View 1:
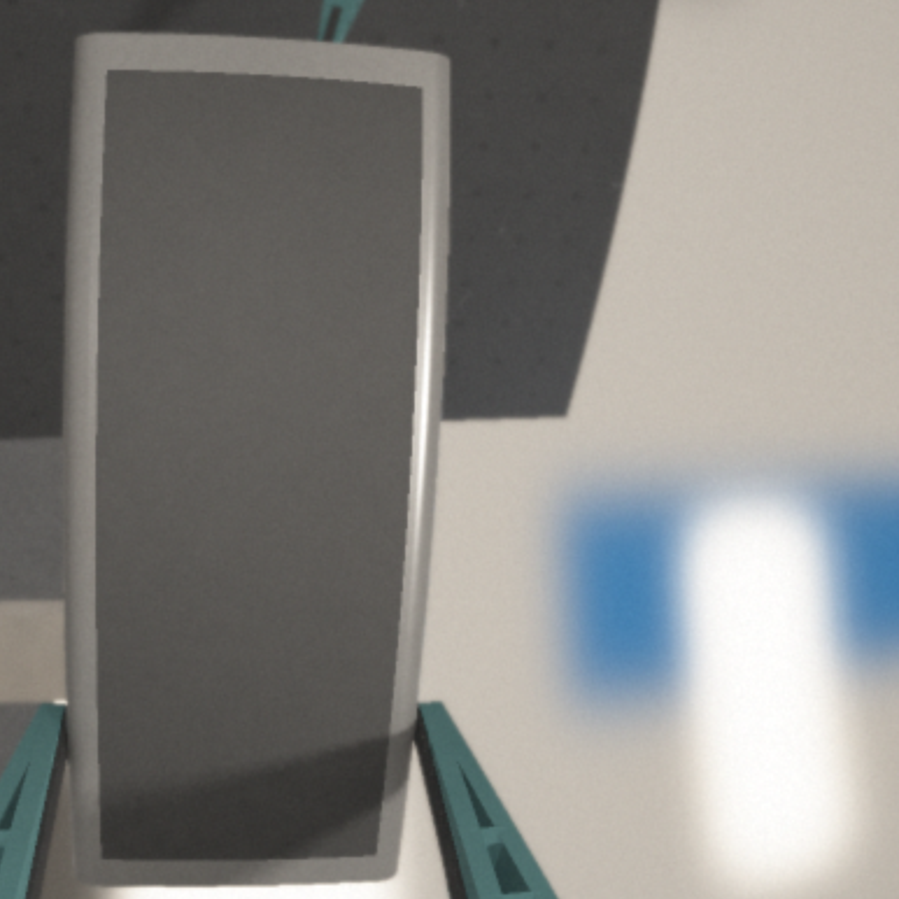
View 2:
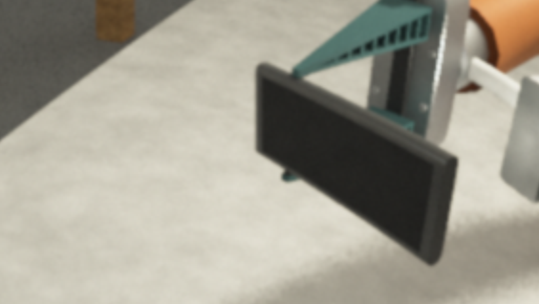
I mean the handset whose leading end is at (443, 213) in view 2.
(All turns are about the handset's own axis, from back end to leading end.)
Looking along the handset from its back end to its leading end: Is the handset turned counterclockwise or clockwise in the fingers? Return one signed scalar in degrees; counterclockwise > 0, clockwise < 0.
-4
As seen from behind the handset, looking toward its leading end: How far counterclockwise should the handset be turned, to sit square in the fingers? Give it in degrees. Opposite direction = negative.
4
